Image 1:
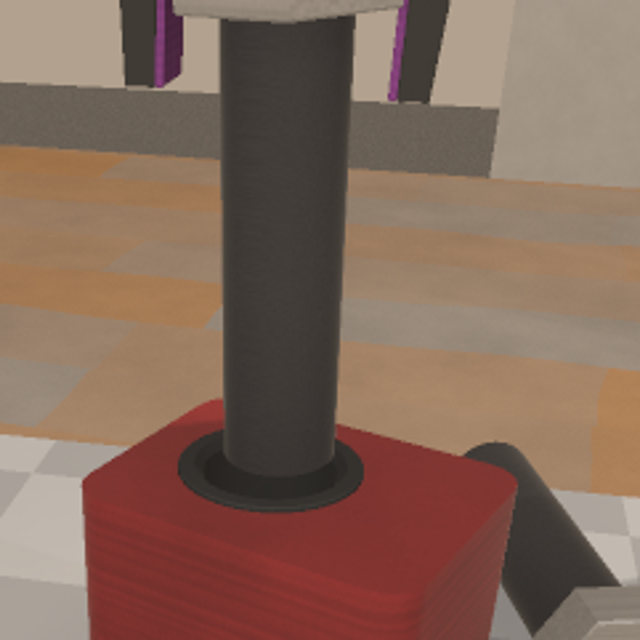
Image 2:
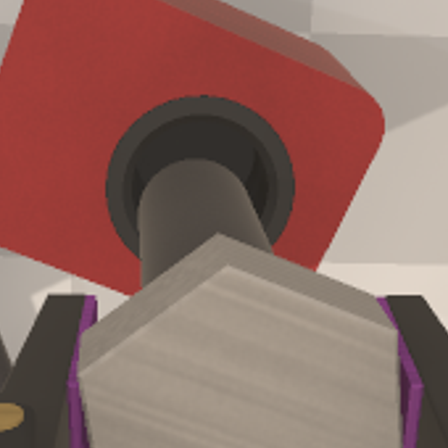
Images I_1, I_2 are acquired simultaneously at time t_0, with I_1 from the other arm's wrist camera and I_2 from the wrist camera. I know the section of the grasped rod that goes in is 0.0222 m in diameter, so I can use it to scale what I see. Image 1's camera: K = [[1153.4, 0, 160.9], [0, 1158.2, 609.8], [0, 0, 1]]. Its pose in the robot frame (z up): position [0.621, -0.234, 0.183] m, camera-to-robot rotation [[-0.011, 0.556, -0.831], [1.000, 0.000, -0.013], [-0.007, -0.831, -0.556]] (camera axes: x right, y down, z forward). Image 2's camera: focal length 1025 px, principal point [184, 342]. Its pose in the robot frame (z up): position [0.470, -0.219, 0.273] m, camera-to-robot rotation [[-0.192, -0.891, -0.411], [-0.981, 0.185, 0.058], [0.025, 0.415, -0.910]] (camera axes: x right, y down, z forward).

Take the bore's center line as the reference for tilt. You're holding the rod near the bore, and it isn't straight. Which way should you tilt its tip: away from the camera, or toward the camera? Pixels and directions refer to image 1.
toward
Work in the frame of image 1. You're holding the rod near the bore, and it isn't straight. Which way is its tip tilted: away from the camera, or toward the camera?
away
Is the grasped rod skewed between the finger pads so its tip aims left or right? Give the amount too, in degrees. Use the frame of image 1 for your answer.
right, 3 deg
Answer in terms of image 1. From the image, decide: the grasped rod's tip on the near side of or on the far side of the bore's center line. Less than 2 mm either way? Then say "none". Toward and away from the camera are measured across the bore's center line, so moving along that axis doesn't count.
far side
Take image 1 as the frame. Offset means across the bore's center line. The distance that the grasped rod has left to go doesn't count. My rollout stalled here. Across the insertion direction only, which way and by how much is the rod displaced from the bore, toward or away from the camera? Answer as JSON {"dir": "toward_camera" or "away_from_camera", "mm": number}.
{"dir": "away_from_camera", "mm": 4.1}
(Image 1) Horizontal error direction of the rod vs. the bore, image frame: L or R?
R
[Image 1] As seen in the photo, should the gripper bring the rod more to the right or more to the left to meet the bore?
It should bring it more to the left.
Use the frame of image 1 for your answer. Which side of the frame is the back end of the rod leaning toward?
Left
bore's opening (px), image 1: [270, 463]
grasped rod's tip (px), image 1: [279, 449]
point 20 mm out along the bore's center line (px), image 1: [275, 367]
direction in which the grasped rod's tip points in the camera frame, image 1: [0.04, 0.81, 0.58]
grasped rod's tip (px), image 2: [194, 214]
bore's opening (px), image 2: [200, 192]
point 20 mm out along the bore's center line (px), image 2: [204, 223]
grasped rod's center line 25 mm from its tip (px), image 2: [203, 253]
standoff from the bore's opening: 1.0 mm
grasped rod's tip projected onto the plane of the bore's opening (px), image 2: [194, 213]
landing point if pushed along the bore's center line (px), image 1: [278, 454]
